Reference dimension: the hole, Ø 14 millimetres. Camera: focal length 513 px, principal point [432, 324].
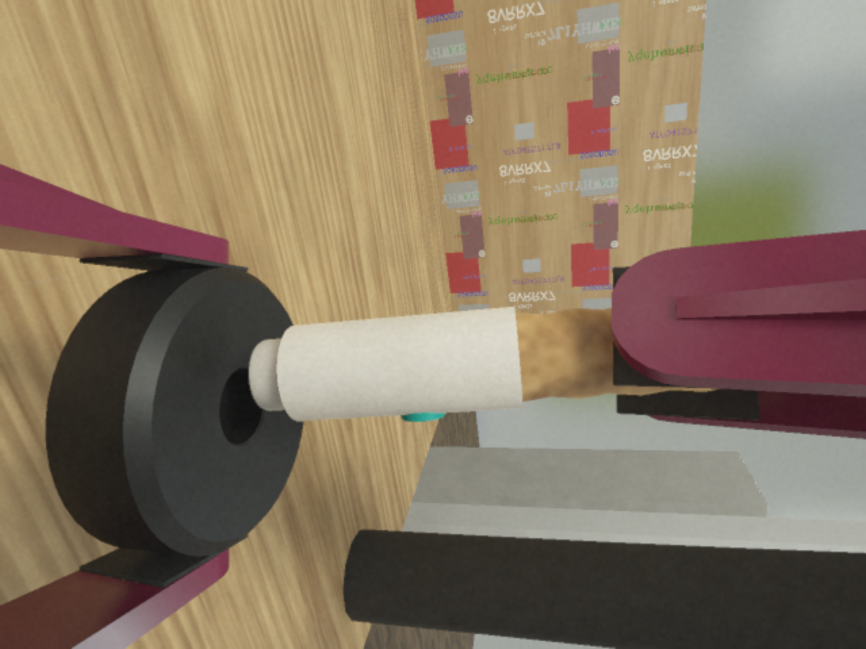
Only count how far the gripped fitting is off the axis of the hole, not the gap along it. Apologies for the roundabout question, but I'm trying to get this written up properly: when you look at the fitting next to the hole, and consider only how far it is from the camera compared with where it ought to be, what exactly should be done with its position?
Move it farther from the camera

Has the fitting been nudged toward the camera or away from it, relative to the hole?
Toward it

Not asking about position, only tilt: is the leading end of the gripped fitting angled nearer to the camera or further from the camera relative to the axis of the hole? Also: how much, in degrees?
Nearer, 4°

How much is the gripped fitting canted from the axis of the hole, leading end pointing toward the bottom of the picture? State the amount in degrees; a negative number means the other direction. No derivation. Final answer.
5

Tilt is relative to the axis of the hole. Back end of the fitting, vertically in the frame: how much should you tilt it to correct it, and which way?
5°, down
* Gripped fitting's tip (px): [266, 375]
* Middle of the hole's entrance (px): [244, 405]
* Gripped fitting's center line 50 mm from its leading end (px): [561, 354]
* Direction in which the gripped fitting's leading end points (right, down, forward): [-0.99, 0.08, 0.15]
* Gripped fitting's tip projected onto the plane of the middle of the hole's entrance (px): [228, 374]
